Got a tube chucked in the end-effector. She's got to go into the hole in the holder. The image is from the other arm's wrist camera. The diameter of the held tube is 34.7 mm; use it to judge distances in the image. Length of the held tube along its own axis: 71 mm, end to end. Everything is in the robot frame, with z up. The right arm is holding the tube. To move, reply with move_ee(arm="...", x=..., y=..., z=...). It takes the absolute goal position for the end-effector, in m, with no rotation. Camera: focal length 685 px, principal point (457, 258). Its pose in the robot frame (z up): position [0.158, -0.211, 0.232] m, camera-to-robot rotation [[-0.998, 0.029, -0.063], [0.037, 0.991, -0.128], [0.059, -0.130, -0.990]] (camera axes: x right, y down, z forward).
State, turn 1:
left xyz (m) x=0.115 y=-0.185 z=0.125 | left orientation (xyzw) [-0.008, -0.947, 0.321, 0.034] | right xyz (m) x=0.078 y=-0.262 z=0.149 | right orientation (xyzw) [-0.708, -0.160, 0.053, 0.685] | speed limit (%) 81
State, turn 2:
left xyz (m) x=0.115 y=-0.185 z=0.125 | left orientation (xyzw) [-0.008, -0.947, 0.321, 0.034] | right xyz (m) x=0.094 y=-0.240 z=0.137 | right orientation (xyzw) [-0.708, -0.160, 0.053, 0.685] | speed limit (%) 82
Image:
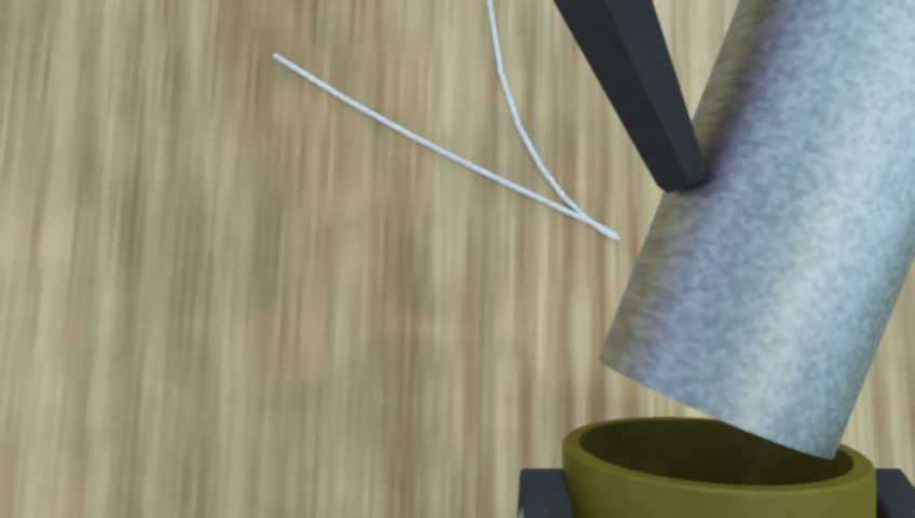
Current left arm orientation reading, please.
[-0.008, -0.947, 0.321, 0.034]
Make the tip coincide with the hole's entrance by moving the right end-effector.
move_ee(arm="right", x=0.094, y=-0.234, z=0.136)
